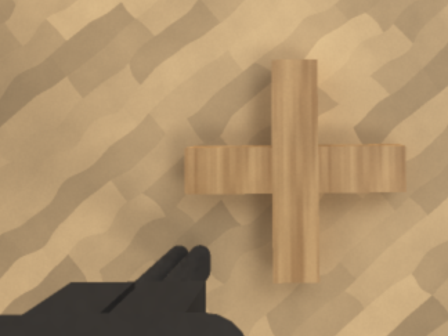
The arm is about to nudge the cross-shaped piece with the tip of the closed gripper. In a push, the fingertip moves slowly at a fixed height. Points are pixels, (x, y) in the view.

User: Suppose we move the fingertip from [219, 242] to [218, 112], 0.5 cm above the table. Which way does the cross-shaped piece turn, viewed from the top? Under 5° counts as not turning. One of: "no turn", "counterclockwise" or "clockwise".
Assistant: clockwise
